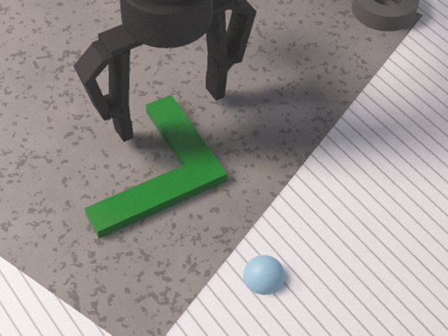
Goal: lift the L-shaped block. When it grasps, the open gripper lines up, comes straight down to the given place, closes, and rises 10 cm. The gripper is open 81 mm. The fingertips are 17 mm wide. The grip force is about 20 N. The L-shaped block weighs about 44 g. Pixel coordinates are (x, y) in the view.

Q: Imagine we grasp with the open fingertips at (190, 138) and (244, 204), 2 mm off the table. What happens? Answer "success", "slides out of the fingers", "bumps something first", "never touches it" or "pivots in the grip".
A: bumps something first
